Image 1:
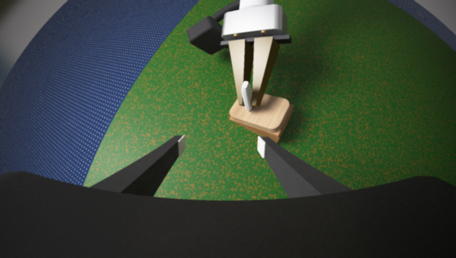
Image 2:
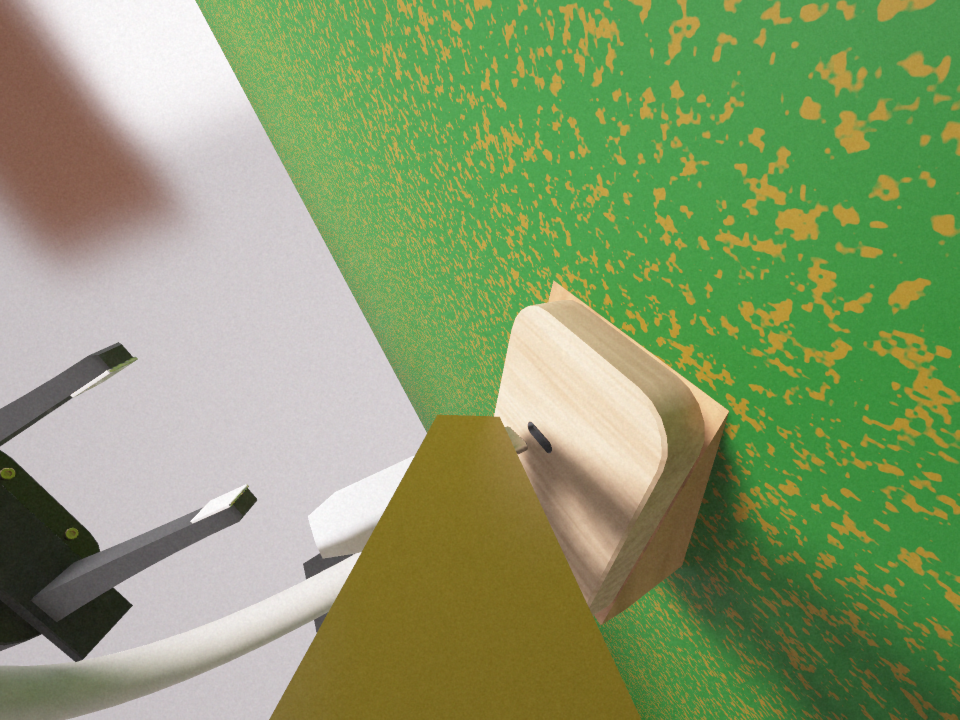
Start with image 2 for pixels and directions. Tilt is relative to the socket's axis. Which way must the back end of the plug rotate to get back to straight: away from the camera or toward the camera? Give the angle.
Toward the camera, 8.5°

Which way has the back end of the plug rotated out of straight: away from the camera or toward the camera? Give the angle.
Away from the camera, 8.5°

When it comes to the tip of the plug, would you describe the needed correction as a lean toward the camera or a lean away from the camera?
Away

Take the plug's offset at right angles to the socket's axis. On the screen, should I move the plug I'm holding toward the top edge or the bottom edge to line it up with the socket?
bottom

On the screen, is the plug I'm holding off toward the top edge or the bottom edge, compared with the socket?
top

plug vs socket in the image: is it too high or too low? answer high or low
high

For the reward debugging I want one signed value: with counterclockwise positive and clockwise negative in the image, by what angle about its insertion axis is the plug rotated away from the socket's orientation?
11.8°

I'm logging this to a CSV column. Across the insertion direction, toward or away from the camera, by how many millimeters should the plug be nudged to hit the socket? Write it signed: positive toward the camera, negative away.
2.7

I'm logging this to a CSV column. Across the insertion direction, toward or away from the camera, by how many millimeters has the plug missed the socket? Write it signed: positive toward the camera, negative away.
-2.7

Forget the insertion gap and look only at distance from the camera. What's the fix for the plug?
Move it toward the camera.

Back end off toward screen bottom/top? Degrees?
Toward screen bottom, 6.8°

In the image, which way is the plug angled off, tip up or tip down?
Tip up

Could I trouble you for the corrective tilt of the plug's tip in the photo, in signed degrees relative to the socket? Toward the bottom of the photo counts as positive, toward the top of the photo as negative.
+6.8°
